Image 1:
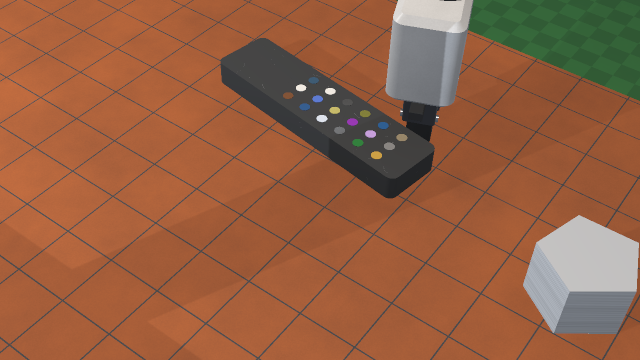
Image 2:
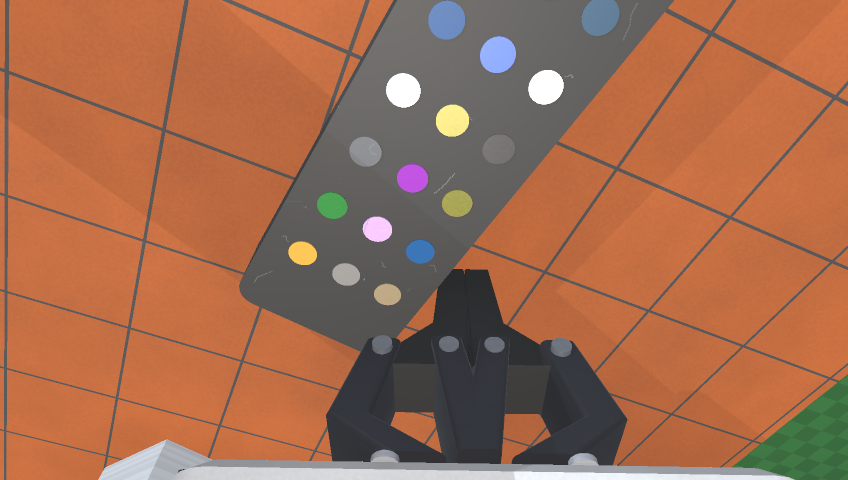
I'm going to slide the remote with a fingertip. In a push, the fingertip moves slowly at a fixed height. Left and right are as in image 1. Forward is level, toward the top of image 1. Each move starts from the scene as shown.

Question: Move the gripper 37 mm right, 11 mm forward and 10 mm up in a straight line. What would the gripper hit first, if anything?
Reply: Nothing

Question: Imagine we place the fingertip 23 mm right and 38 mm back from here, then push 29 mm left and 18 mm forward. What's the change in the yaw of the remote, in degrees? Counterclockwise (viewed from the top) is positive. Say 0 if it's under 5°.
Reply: 0

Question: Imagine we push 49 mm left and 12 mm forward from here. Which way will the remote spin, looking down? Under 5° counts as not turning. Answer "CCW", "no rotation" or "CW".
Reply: CW

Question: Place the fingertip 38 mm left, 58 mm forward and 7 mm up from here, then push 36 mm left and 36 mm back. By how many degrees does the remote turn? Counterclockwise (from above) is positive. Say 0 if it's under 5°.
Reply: 21

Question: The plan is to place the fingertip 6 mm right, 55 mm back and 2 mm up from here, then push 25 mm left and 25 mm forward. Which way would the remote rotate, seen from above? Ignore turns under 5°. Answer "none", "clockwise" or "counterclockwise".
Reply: none

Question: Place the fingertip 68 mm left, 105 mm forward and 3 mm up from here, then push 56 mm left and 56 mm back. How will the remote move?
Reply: It slides, and turns counterclockwise by about 25° (seen from above).

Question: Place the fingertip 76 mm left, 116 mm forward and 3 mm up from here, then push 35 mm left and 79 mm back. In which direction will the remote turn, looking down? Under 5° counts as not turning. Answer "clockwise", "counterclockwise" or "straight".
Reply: counterclockwise

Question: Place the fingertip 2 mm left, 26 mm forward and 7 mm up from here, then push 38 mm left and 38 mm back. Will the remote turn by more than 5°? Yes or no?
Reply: Yes

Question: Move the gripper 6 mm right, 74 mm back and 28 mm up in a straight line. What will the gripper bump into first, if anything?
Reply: The remote

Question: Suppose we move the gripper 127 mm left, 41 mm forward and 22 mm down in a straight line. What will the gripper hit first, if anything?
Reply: The remote
